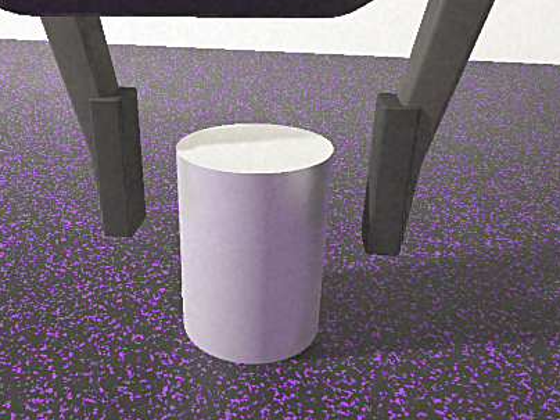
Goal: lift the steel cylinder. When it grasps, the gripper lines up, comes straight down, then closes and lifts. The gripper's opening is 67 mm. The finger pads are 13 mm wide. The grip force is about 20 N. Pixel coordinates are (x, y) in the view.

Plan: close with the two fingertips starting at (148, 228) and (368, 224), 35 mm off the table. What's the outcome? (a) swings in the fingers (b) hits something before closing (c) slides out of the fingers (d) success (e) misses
d
